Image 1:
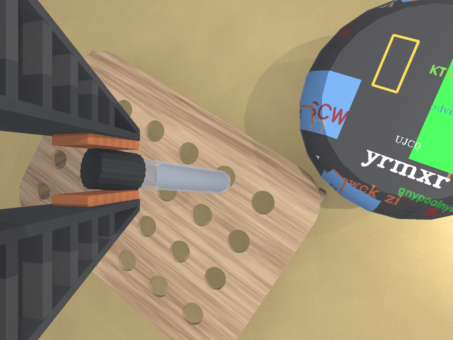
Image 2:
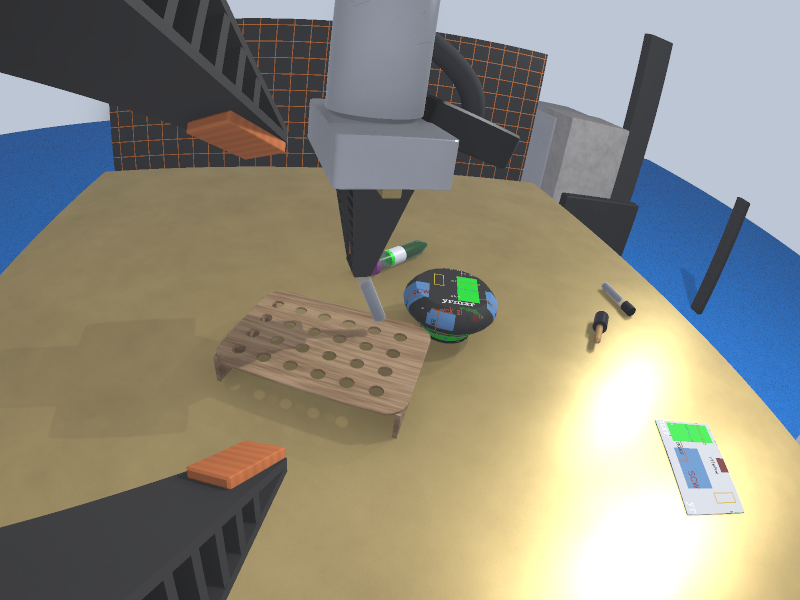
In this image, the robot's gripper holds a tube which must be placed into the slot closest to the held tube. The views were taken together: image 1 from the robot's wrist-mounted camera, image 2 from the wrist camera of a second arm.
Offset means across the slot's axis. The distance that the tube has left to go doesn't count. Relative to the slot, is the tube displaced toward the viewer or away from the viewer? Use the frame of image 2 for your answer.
Toward the viewer
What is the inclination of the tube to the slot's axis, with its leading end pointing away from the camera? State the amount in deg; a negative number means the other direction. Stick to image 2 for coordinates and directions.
2
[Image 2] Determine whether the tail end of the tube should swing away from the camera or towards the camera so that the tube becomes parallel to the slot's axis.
Away
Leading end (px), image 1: (222,182)
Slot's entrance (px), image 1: (224,177)
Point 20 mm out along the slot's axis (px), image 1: (207,178)
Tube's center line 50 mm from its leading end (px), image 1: (94,168)
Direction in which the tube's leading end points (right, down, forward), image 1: [0.64, 0.10, 0.77]
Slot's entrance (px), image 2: (374,330)
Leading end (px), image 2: (380,318)
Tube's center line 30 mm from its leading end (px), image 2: (365,282)
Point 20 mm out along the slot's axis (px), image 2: (377,306)
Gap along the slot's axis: 11 mm
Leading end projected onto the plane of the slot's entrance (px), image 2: (378,331)
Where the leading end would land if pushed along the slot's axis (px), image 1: (230,181)
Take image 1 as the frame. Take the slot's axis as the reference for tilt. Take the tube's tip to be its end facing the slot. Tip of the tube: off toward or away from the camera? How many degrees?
Toward, 23°
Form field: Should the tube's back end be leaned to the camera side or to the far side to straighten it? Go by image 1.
The back end should be leaned 23° to the camera side.
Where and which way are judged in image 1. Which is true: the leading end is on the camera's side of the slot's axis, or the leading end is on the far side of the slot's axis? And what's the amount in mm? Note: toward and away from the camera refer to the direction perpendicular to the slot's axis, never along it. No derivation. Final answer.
Camera's side, 2 mm
